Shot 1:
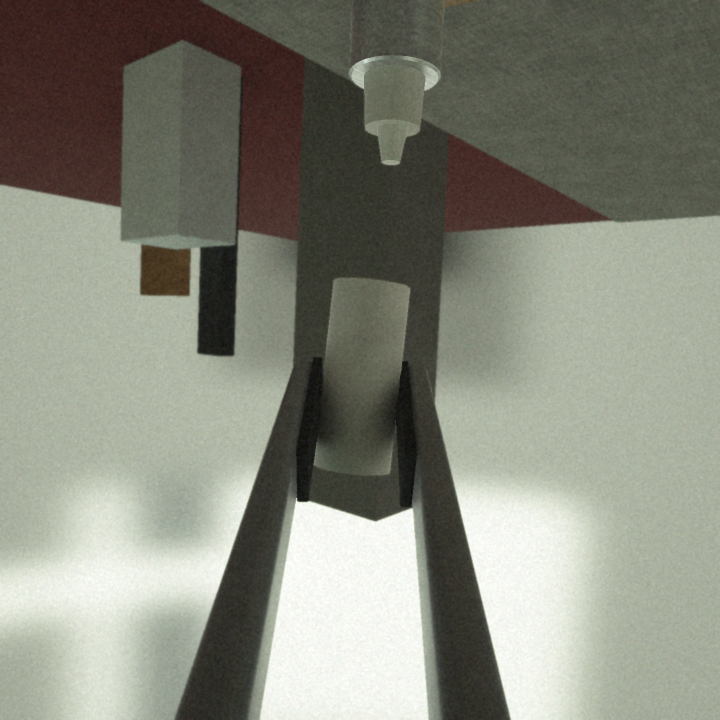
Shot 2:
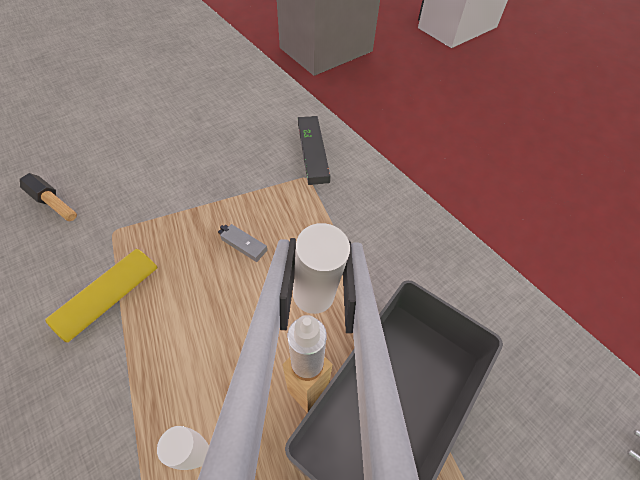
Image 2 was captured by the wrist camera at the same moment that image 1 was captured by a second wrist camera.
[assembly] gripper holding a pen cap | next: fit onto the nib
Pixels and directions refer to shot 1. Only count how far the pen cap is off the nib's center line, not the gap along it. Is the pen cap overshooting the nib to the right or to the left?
left
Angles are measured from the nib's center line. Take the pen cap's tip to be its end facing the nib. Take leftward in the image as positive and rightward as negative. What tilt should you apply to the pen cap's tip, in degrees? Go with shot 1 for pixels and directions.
4°
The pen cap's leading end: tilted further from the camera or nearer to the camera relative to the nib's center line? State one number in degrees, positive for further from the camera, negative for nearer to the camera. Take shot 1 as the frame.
4
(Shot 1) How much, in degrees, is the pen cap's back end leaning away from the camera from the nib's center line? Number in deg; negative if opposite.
-4
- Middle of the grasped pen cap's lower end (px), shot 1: x=372, y=284
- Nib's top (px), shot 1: x=390, y=162
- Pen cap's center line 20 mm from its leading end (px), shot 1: x=363, y=363
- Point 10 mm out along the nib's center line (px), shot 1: x=388, y=203
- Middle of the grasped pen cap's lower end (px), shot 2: x=313, y=293
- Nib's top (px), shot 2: x=306, y=321
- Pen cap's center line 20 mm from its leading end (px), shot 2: x=317, y=276
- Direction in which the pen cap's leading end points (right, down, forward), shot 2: [-0.09, 0.49, 0.87]
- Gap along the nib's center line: 2.96 cm
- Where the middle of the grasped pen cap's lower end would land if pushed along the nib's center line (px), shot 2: x=313, y=318
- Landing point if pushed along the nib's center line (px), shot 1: x=377, y=163
